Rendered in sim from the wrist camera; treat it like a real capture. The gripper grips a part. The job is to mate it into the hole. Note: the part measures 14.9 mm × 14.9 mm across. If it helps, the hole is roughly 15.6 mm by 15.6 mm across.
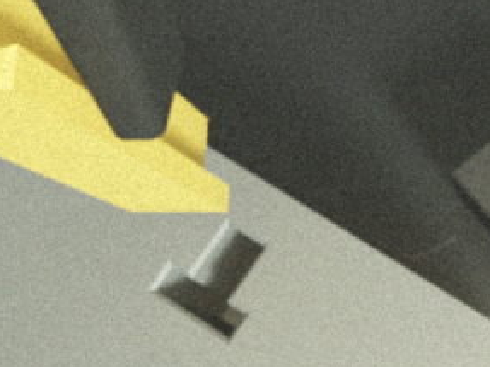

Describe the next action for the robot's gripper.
Swing the part's back end 4 deg left and 6 deg up in the image, pivoting on its leading end. Roll it 32 deg clockwise, as seen from its back end. Shift the part 2.6 mm right and 15.0 mm down in the image. Then slide it straight in.
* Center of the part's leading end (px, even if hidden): (183, 165)
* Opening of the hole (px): (218, 273)
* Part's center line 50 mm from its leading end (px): (29, 66)
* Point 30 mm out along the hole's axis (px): (141, 230)
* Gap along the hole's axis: 12.1 mm
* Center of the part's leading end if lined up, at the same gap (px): (190, 258)
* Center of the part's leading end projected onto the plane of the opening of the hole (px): (211, 187)
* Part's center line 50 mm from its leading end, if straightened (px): (4, 22)
